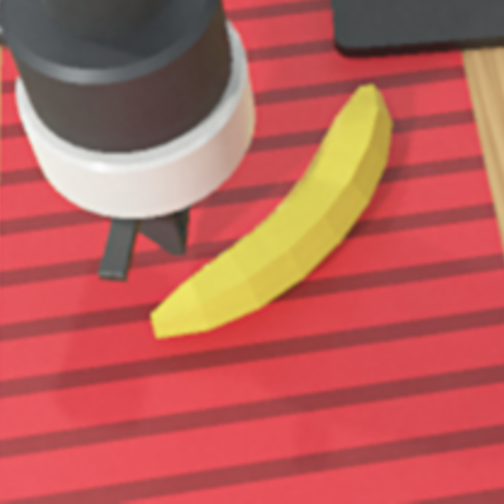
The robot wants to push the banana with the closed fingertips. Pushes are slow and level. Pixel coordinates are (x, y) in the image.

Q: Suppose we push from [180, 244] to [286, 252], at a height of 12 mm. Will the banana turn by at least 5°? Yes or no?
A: Yes

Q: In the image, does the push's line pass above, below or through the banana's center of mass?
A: Below it

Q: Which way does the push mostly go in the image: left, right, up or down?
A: right
